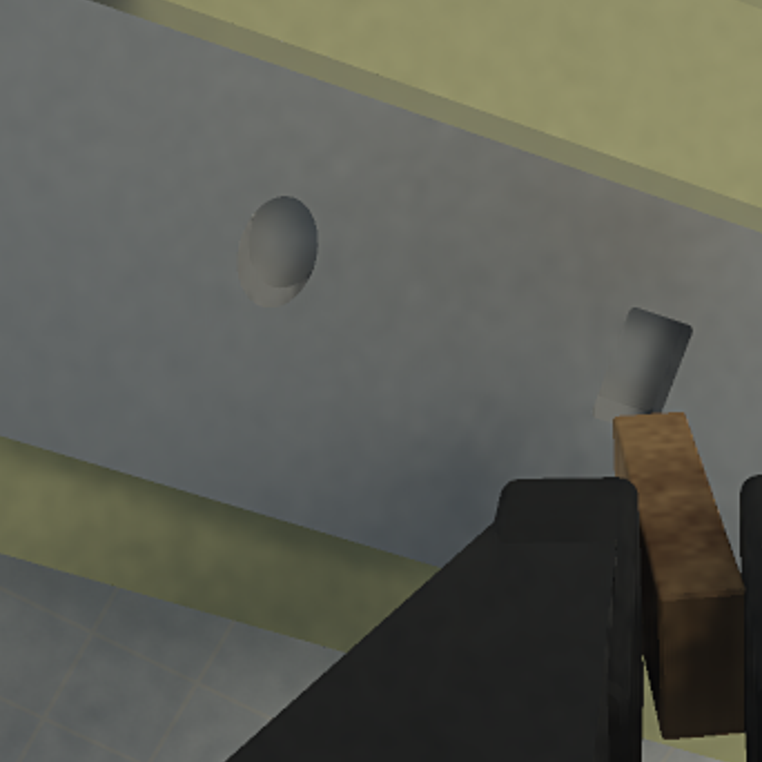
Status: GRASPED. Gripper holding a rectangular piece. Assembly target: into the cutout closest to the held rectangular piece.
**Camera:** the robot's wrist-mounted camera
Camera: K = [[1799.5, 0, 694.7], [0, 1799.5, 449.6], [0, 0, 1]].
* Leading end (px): (650, 476)
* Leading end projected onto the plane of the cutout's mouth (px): (641, 372)
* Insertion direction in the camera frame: [-0.05, -0.38, 0.92]

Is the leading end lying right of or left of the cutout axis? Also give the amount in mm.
0.0 mm
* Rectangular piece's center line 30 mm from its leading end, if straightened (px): (664, 649)
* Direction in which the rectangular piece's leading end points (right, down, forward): [-0.14, -0.41, 0.90]

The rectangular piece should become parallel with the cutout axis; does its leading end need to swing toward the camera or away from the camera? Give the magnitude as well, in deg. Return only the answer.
Away, 2 degrees
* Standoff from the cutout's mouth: 25.5 mm
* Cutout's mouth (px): (641, 371)

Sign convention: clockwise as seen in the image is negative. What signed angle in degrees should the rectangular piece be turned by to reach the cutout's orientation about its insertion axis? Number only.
-21

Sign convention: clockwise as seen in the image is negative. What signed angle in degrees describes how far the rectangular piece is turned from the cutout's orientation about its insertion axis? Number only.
21
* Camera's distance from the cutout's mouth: 17.5 cm
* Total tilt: 5 degrees
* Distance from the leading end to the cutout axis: 0.0 mm
